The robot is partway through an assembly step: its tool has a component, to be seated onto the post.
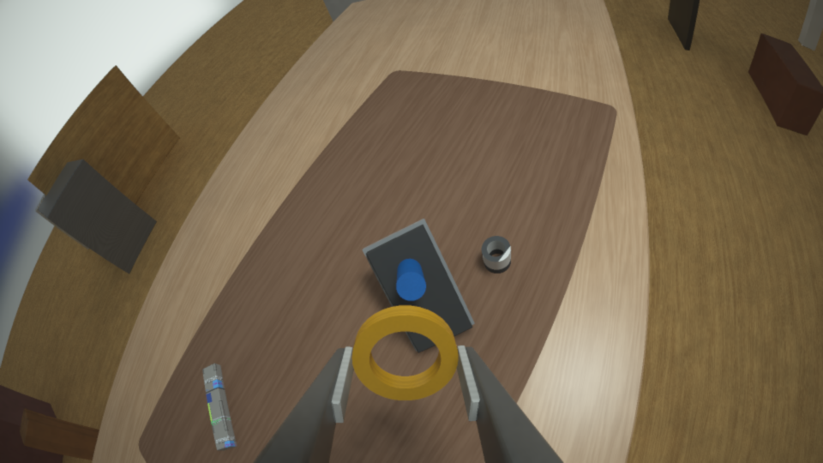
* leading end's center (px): (405, 349)
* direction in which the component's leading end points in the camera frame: [-0.02, -0.25, 0.97]
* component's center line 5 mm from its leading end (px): (405, 359)
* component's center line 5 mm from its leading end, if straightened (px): (405, 356)
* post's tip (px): (411, 286)
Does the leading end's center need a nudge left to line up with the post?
no
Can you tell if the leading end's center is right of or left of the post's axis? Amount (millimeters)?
left, 3.9 mm
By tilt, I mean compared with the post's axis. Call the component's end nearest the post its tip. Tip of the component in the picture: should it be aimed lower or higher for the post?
lower
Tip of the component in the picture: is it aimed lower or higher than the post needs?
higher
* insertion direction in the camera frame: [-0.02, -0.10, 0.99]
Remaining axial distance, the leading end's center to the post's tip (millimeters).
Unclear when looking along the axis: roughly 74 to 93 mm. A side view would settle it.
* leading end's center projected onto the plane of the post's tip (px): (403, 286)
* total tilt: 9°
